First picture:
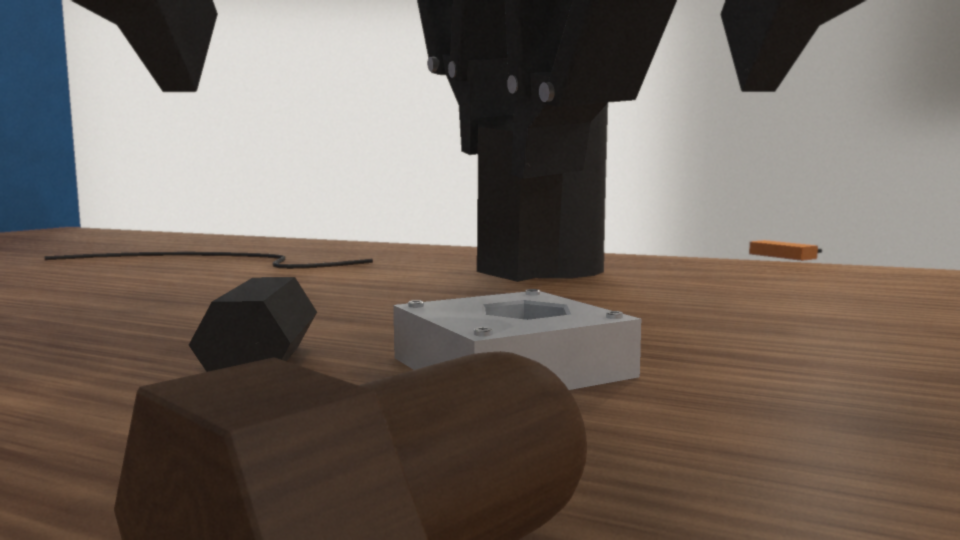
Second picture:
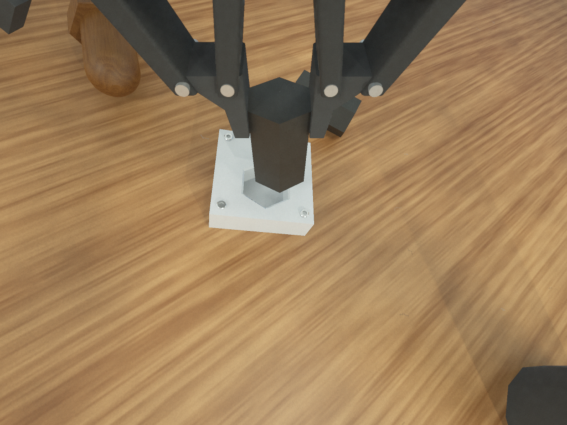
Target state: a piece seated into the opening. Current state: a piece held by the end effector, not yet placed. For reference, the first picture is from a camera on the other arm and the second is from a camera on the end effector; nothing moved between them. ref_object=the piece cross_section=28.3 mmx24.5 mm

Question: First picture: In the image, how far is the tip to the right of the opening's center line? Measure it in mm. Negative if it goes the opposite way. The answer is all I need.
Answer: -3
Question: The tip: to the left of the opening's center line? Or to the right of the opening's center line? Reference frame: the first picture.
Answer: Left
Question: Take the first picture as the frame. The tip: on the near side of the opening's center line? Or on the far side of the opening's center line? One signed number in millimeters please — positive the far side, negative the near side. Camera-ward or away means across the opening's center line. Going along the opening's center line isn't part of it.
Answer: 3
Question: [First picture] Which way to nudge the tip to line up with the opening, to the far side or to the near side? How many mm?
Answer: Near side, 3 mm
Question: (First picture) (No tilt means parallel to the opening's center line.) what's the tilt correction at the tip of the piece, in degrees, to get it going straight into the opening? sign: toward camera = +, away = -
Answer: +14°
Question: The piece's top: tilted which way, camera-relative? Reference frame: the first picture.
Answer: Toward the camera.
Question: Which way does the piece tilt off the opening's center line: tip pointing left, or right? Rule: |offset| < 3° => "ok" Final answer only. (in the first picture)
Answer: ok
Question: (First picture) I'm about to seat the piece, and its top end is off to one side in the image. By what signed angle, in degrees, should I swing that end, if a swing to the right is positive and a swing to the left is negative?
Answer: -2°
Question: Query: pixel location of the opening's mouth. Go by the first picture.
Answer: (525, 309)
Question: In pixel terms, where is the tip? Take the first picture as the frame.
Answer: (516, 264)
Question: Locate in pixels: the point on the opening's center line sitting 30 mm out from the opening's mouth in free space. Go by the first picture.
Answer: (525, 212)
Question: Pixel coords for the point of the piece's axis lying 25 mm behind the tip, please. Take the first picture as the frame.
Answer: (518, 186)
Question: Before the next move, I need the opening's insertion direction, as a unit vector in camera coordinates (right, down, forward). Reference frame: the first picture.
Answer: [0.00, 0.99, 0.14]
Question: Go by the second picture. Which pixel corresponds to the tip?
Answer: (279, 170)
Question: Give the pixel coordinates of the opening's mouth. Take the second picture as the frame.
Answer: (266, 183)
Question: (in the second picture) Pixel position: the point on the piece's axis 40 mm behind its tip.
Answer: (279, 107)
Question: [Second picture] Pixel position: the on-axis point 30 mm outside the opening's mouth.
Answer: (277, 151)
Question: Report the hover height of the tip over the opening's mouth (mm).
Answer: 14 mm
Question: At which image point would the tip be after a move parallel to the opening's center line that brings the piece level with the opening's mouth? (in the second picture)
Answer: (274, 183)
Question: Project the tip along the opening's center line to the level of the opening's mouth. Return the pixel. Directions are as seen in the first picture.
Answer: (516, 306)
